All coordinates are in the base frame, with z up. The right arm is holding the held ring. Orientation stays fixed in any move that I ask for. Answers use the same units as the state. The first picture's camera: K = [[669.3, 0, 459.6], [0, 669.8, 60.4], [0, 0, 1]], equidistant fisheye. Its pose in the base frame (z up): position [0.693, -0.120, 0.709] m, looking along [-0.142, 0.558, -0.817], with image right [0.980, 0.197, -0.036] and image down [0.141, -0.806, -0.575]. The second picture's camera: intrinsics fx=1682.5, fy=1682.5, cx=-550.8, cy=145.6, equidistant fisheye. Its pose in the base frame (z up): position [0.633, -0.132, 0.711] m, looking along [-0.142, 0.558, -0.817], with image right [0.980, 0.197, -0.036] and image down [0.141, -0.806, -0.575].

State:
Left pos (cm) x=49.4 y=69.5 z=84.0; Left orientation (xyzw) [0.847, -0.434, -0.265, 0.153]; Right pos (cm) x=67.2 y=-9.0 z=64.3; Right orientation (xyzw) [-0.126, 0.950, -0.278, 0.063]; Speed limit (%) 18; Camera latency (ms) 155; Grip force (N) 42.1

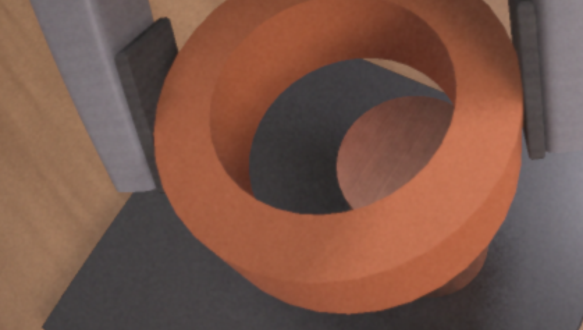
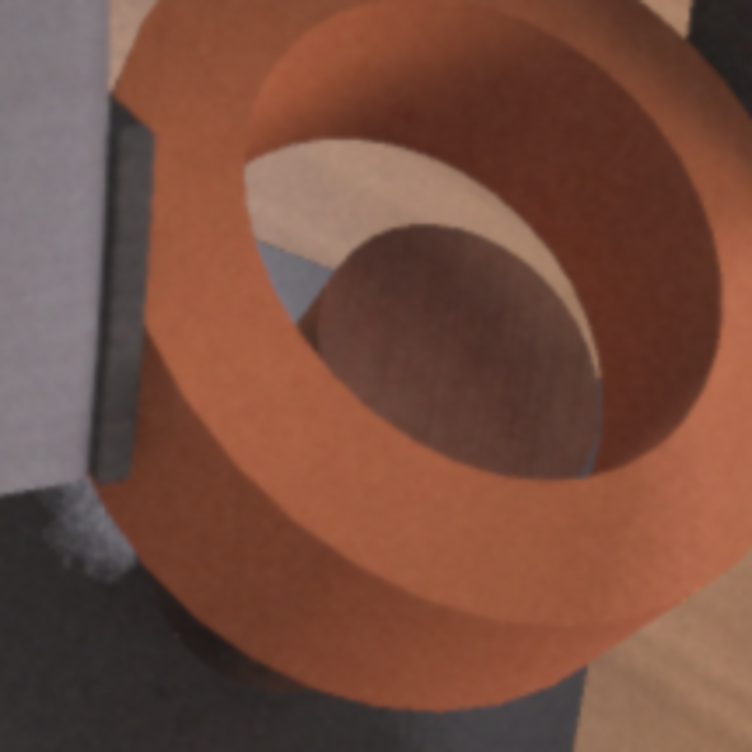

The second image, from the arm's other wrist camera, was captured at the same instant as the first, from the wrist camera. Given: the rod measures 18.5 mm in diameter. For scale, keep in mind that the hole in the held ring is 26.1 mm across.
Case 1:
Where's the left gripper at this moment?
x=49.4 y=69.5 z=84.0
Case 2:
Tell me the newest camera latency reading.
155 ms
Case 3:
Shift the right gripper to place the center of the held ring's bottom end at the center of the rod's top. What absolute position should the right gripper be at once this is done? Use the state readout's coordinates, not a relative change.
x=67.8 y=-8.8 z=64.0
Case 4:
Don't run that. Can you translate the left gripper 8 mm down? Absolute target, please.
x=49.4 y=69.5 z=83.2
